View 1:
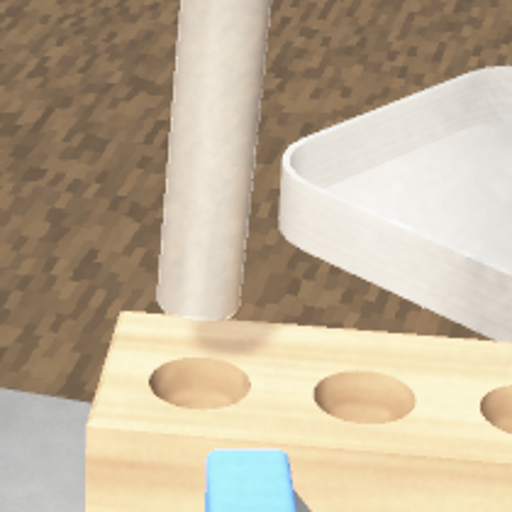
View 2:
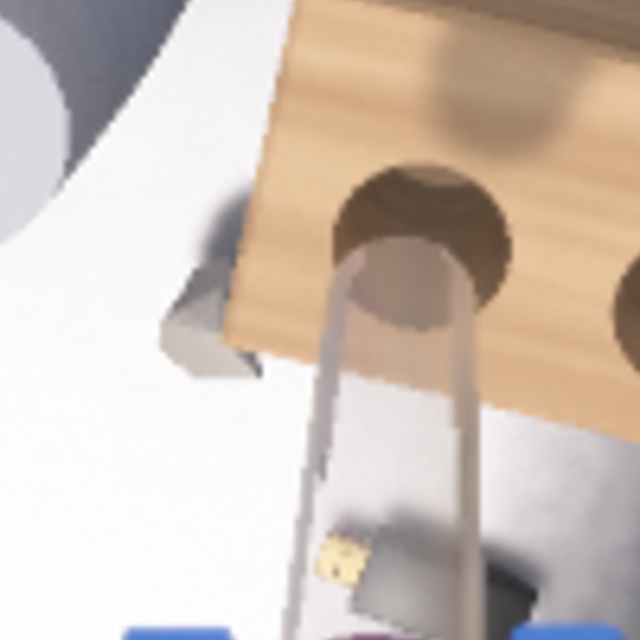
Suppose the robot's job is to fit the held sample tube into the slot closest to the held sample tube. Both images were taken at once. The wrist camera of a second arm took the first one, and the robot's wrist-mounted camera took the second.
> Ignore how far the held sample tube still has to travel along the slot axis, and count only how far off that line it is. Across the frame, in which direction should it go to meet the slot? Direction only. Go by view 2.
right
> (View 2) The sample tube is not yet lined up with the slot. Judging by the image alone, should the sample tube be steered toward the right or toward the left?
Toward the right
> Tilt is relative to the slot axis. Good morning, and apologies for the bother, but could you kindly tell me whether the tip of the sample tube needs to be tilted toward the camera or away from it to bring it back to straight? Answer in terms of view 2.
Toward
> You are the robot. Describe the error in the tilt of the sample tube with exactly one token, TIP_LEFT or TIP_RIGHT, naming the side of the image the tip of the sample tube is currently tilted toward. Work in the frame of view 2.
TIP_LEFT
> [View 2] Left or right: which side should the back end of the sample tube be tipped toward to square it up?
Left
